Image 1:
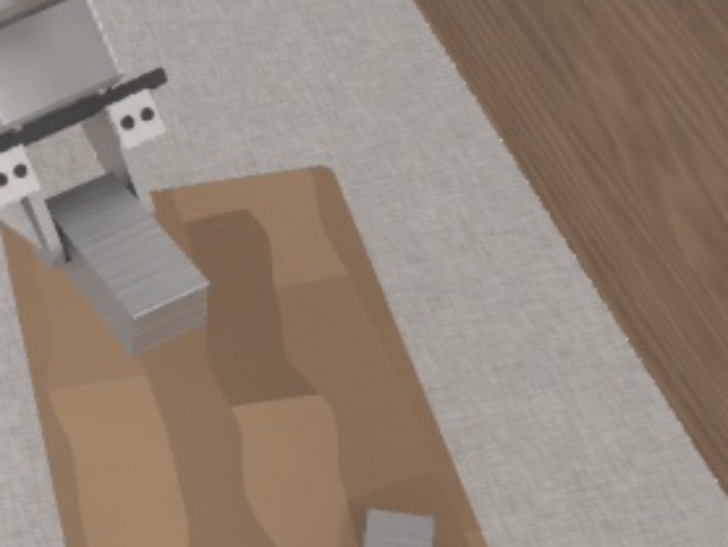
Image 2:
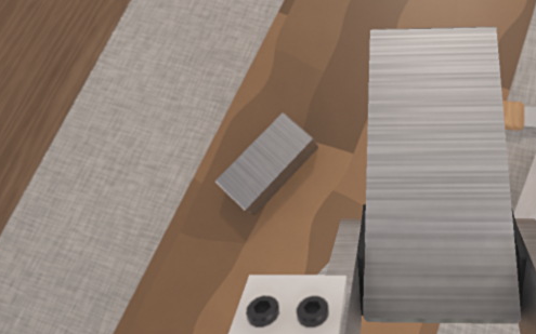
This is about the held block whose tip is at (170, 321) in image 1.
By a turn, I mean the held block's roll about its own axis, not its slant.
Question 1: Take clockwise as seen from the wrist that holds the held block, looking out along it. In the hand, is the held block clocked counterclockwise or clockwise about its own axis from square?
Counterclockwise
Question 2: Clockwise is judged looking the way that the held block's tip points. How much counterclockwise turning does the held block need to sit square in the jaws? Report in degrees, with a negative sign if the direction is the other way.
-2
